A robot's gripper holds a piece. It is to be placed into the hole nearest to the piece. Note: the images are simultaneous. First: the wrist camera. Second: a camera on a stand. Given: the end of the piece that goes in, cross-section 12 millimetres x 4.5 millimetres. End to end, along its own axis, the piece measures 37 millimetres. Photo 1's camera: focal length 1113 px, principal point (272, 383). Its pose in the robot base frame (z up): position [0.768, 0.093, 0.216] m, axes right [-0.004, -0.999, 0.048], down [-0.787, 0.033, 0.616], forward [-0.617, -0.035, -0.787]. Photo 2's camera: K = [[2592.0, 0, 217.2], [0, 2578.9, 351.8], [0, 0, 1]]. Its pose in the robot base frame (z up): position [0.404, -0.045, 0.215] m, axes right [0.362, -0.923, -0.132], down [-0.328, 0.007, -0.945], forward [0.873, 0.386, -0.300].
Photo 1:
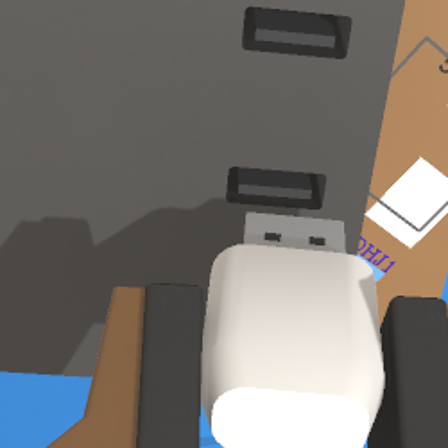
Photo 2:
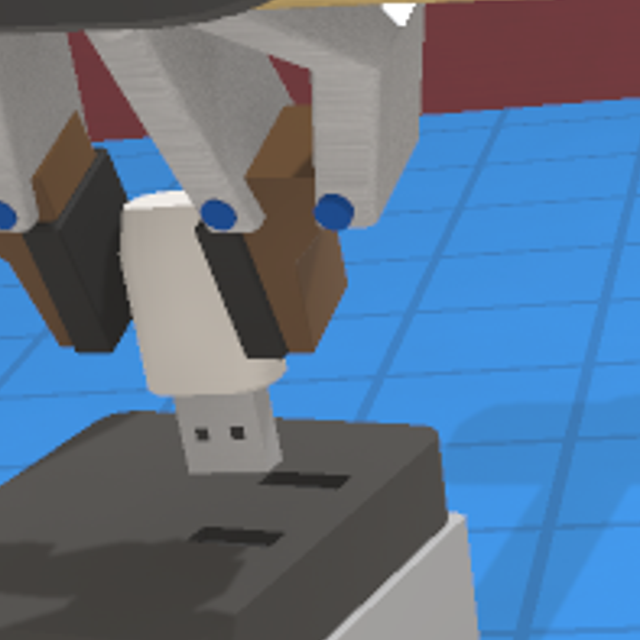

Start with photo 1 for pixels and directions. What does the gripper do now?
Tilt the piece's back end 4 degrees right, pivoting on its tip. Shift the piece 1.6 mm left and 0.7 mm toward the camera. Then guide it straight in.
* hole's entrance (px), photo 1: (276, 188)
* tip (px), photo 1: (293, 231)
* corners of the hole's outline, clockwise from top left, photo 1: (228, 166), (327, 174), (321, 210), (225, 202)
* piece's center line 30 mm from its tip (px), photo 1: (290, 379)
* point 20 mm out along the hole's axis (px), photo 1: (284, 271)
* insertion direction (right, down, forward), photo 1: [-0.05, -0.62, 0.79]
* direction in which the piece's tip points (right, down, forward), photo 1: [0.02, -0.61, 0.79]
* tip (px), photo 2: (235, 467)
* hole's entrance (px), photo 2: (235, 536)
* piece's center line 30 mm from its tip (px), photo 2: (191, 251)
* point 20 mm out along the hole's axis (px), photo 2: (216, 396)
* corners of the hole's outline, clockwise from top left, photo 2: (185, 541), (203, 526), (287, 532), (269, 547)
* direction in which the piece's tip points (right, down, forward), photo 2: [0.19, 0.94, 0.26]
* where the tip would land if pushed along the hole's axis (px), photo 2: (245, 538)
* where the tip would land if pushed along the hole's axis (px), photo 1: (288, 191)
